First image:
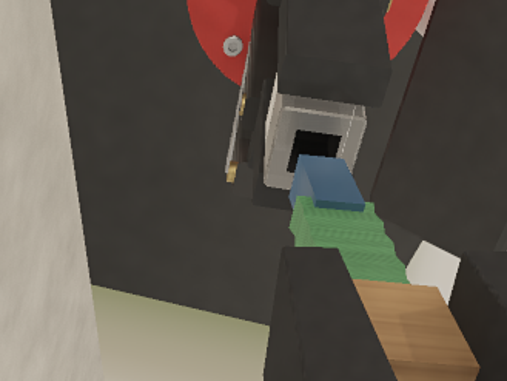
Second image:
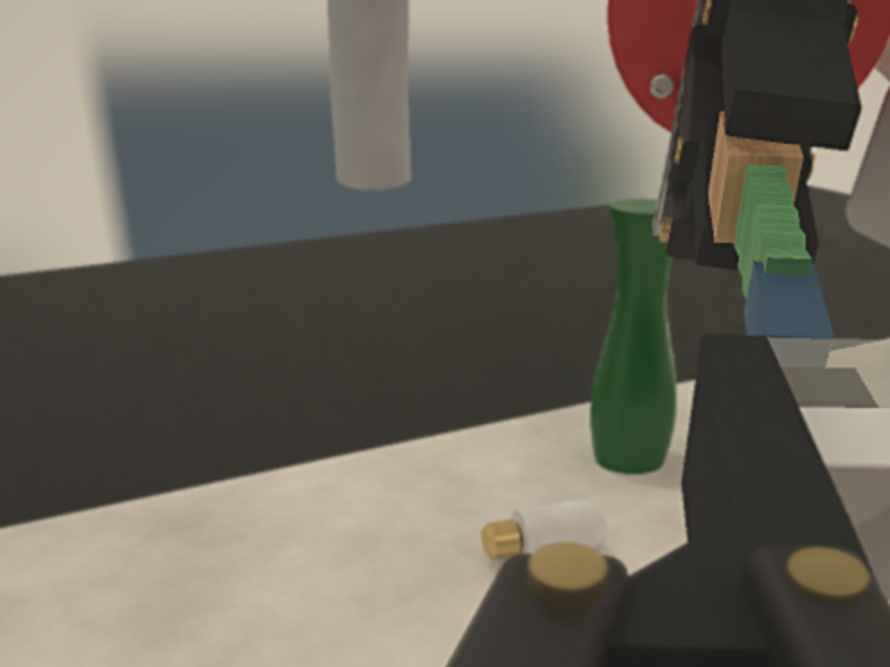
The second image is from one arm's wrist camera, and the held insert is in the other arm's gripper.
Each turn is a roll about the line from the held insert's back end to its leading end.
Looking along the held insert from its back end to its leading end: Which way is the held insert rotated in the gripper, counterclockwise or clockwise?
clockwise
